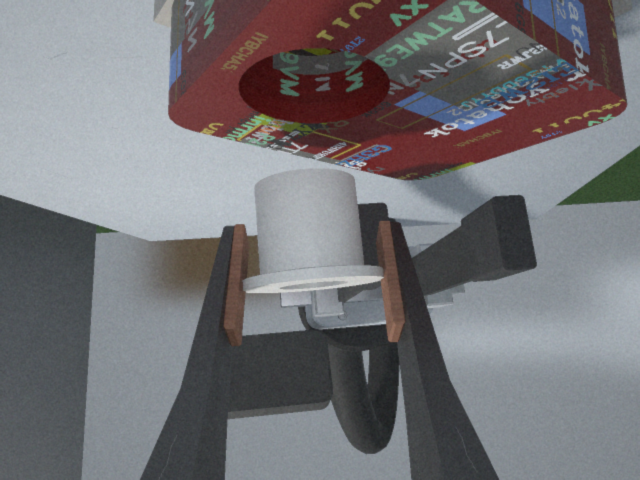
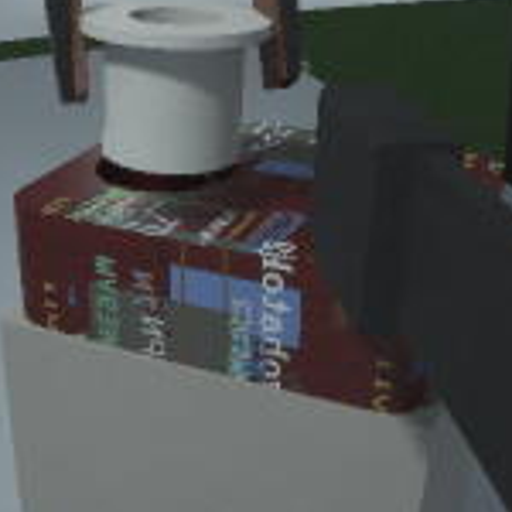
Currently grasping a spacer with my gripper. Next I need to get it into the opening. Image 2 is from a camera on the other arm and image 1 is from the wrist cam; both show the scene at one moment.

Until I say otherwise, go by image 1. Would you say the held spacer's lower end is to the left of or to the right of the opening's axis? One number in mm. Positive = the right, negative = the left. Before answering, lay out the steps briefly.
Leading end at (304, 185), opening at (314, 91)
Gap along the axis ≈ 10.7 mm
Pushed straight in, it lands at (303, 139)
Its miss has a component of 11.4 px to the left
Scale that way ≈ 4.96 px/mm
Offset = 11.4 / 4.96 = 2.3 mm
=> -2.3
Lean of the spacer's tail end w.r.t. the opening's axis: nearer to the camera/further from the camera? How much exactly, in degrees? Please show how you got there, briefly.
If it were straight, the spacer would be seen about 73° from end-on
It's seen about 73° from end-on
Its tail end leans 73 - 73 = 0°
=> 0 degrees
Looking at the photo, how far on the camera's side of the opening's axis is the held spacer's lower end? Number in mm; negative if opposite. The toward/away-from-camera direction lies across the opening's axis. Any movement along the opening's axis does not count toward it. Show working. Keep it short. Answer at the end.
Image 1: leading end at (304, 185), opening at (314, 91)
Image 2: leading end at (170, 150), opening at (166, 165)
Let g be the gap along the axis, d the offset away from image 1's camera, and s the offset to the right in image 1
s ≈ -2.3 mm
In image 1 it looks 19.6 mm out along the axis: 0.89 g + 0.47 d + 0.01 s = 19.6
In image 2 it looks 2.5 mm out along the axis: 0.94 g - 0.34 d + 0.05 s = 2.5
Solving: g = 10.6 mm, d = 21.7 mm
=> -21.7
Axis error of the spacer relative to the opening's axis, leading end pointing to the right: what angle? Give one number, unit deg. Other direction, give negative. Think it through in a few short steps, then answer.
Leading end at (304, 185)
20 mm back along its center line: (312, 275)
If it were straight, that would be at (306, 275)
The difference has a component of 6.3 px to the right
At about 4.69 px/mm, that's 6.3 / 4.69 = 1.3 mm
Its tail end leans asin(1.3 / 20) = 4° that way, so its leading end points to the left
=> -4
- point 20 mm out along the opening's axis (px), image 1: (317, 200)
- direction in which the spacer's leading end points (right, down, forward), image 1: [-0.09, -0.98, 0.17]
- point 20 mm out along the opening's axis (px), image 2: (163, 62)
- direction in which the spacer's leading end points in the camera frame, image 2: [-0.01, 0.94, 0.34]
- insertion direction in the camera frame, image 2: [0.06, 0.93, 0.35]
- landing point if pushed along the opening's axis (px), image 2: (172, 211)
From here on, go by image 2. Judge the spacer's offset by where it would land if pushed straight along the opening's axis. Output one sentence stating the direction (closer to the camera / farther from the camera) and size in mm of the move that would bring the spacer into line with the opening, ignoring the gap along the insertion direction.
Move it 21.9 mm farther from the camera.
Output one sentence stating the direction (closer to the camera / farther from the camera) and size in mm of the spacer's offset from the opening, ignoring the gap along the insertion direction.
The spacer is 21.9 mm closer to the camera.
